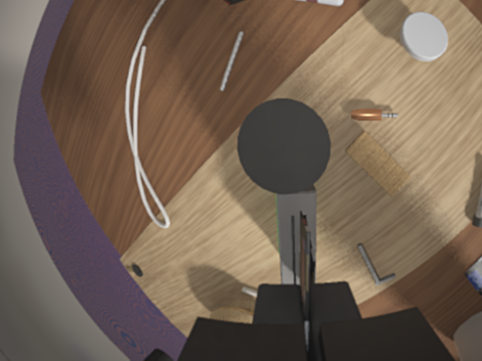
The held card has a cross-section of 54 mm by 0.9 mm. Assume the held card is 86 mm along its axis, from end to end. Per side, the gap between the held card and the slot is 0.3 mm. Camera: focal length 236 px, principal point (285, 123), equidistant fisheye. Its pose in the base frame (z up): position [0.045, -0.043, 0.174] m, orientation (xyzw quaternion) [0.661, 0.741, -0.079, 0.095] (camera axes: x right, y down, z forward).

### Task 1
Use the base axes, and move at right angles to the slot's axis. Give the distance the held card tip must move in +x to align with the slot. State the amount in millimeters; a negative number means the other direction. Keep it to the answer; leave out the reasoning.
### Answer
7

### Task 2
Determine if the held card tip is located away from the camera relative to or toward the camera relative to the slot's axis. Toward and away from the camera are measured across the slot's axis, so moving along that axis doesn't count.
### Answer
Toward

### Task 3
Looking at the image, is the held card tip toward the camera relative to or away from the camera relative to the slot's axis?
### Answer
Toward

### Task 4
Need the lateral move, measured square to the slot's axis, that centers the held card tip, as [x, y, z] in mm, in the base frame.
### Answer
[7.3, -2.4, 0.9]

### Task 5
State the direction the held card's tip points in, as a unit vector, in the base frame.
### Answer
[0.33, -0.16, -0.93]

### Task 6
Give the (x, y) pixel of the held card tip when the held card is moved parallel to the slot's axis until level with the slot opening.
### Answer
(299, 244)

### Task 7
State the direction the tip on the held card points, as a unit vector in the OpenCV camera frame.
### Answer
[0.04, 0.30, 0.95]

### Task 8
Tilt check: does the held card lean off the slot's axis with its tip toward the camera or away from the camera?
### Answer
Away

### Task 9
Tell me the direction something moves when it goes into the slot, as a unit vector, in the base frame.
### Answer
[0.04, -0.24, -0.97]

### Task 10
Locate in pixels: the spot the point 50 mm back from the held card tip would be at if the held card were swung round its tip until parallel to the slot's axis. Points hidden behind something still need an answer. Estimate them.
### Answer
(306, 312)

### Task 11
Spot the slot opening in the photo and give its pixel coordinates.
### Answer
(293, 253)

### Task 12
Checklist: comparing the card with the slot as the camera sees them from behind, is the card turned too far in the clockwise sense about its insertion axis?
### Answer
Yes

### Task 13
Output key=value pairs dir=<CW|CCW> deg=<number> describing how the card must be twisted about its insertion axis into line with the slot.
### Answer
dir=CCW deg=2.0

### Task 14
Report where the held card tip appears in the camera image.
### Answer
(300, 254)
